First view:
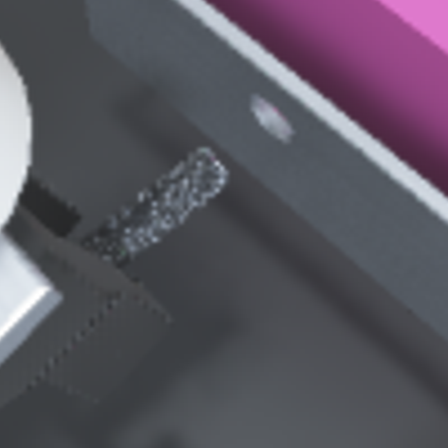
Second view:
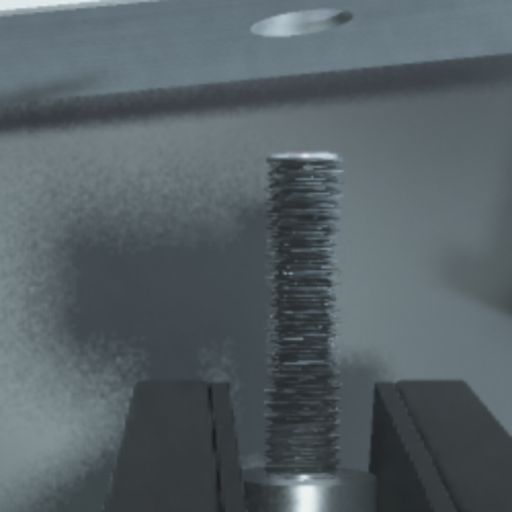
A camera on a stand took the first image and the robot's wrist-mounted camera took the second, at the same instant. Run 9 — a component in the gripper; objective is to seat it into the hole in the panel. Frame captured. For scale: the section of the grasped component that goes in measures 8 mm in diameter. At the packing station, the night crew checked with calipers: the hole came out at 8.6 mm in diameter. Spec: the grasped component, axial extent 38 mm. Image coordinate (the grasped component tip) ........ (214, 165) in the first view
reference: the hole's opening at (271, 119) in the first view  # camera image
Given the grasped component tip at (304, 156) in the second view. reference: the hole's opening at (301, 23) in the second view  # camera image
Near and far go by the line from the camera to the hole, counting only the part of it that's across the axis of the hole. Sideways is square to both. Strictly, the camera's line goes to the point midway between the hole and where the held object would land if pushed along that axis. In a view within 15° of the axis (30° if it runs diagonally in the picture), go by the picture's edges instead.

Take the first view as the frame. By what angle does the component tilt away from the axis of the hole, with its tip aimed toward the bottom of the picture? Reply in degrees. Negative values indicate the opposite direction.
6
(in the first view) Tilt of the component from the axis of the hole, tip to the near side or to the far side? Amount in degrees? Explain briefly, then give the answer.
If it were straight, the component would be seen about 72° from end-on
It's seen about 75° from end-on
Its tail end leans 75 - 72 = 3° to the far side, so its tip points to the near side
Answer: Near side, 3°
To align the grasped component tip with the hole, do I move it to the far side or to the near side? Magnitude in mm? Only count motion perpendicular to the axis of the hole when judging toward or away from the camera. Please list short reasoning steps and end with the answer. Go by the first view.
The first view: tip at (214, 165), hole at (271, 119)
The second view: tip at (304, 156), hole at (301, 23)
Let g be the gap along the axis, d the offset away from the first view's camera, and s the offset downward in the first view
s ≈ -1.0 mm
In the first view it looks 12.6 mm out along the axis: 0.94 g + 0.34 d = 12.6
In the second view it looks -1.0 mm across the axis (right is positive): -0.51 d + 0.86 s = -1.0
Solving: g = 13.3 mm, d = 0.3 mm
Answer: Near side, 0.3 mm
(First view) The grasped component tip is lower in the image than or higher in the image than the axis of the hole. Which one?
Higher
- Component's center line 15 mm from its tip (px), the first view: (146, 219)
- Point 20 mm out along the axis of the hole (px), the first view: (191, 196)
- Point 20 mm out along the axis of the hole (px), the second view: (321, 222)
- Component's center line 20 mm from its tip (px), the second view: (302, 355)
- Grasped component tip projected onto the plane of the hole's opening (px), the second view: (291, 24)
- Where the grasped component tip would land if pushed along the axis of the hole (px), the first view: (266, 115)
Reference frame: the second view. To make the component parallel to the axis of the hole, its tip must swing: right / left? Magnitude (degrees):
Left, 6°
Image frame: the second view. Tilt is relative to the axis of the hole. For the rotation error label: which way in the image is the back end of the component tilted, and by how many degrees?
Left, 6°
